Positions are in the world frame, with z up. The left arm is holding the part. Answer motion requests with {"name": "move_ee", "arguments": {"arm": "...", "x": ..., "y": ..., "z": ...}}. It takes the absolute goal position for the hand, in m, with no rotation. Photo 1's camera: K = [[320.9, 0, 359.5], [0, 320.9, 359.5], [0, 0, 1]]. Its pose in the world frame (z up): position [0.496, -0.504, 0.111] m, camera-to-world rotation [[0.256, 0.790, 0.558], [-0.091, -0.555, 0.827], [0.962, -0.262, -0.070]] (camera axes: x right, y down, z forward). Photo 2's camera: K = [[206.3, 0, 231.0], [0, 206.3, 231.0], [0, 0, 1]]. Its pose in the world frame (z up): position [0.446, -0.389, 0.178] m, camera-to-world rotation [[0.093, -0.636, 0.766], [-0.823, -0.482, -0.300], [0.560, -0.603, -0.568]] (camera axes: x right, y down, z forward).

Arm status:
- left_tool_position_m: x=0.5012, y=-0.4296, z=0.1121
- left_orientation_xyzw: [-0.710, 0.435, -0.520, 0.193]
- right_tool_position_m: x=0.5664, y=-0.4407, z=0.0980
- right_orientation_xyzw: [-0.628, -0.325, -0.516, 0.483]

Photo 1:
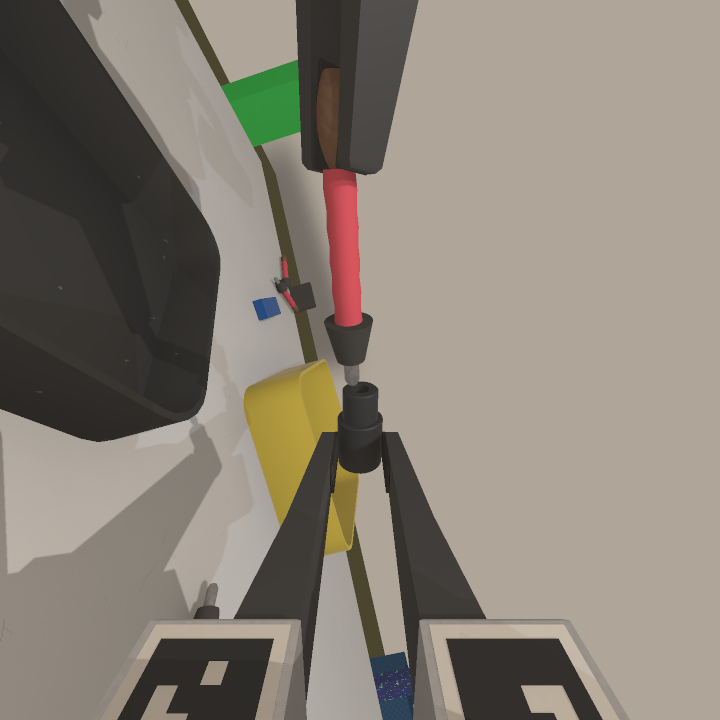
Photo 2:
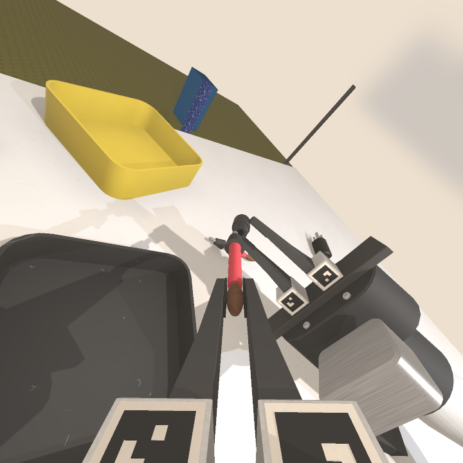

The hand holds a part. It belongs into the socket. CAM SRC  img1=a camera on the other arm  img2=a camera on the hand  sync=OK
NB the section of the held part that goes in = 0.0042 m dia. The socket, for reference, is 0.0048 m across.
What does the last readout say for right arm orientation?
[-0.628, -0.325, -0.516, 0.483]
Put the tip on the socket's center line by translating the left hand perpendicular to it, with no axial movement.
{"name": "move_ee", "arguments": {"arm": "left", "x": 0.5012, "y": -0.4324, "z": 0.1142}}
